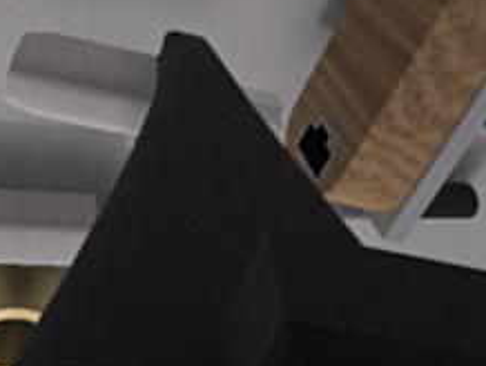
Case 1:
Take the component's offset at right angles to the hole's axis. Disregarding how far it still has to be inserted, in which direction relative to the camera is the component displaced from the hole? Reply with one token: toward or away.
toward
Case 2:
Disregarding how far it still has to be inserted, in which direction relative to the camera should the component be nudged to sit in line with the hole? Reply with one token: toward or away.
away
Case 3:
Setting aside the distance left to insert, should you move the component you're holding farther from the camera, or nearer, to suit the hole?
Farther
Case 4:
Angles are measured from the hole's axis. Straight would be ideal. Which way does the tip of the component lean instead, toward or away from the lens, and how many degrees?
Toward the lens, 11°
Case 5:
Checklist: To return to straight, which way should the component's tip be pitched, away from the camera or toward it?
The tip should be pitched 11° away from the camera.
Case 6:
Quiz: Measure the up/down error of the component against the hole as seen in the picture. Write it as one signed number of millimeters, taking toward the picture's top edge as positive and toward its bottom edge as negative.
+3.5 mm
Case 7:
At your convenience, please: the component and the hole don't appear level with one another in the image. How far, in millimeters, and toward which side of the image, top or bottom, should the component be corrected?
Toward the bottom, 3.5 mm
